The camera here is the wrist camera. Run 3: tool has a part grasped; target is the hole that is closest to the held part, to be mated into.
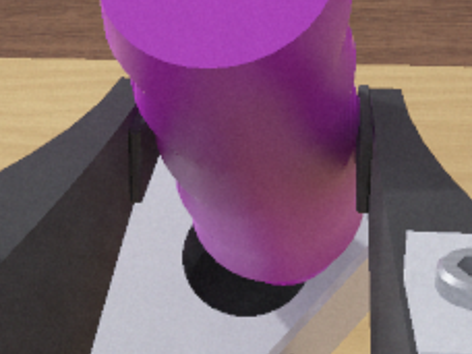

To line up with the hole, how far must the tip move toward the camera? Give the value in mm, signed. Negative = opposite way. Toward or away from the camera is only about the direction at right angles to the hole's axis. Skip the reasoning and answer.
2.3
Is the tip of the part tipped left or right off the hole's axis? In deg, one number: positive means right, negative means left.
4.7
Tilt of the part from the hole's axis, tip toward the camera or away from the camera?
Away
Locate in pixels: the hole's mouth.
[247, 254]
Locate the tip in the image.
[286, 230]
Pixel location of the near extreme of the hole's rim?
[250, 316]
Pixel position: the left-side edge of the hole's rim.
[182, 258]
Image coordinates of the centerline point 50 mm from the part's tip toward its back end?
[253, 101]
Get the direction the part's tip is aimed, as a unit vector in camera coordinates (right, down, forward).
[0.07, 0.46, 0.88]
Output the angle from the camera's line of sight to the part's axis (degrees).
20.7°
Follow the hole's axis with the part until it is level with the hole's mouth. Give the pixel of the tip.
[286, 239]
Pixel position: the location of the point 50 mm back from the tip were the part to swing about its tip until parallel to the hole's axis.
[282, 82]
